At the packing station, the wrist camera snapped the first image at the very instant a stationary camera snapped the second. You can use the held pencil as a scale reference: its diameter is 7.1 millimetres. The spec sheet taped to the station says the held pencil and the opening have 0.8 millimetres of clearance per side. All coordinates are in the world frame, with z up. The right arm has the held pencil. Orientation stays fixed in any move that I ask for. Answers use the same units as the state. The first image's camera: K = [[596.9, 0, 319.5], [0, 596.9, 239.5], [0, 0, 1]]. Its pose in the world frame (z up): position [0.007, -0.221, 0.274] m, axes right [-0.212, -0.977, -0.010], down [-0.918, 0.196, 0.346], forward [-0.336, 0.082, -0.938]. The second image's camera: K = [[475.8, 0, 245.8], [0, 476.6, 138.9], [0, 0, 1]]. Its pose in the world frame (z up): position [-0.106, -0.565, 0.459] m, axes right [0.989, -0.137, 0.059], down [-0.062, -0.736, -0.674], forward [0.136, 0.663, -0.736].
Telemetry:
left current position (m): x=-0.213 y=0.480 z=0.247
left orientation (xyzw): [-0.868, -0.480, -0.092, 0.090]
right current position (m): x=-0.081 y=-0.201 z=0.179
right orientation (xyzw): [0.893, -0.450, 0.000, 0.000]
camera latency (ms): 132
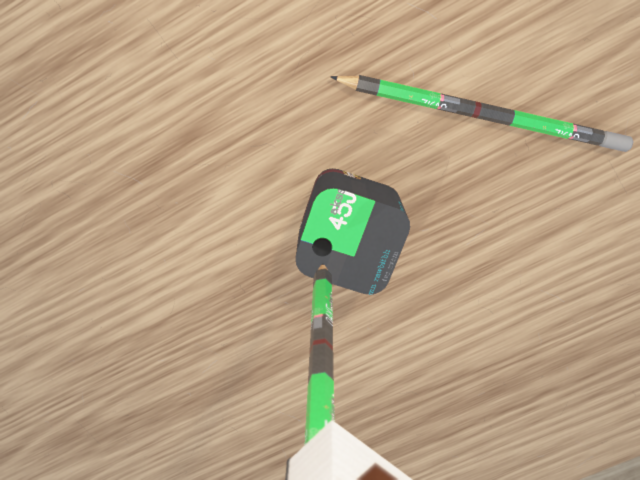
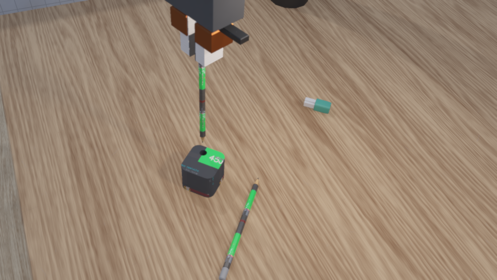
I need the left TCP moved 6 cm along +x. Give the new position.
x=-0.153 y=0.480 z=0.247
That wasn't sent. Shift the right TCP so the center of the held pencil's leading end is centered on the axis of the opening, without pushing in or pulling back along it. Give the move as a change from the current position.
x=0.001 y=0.000 z=0.000
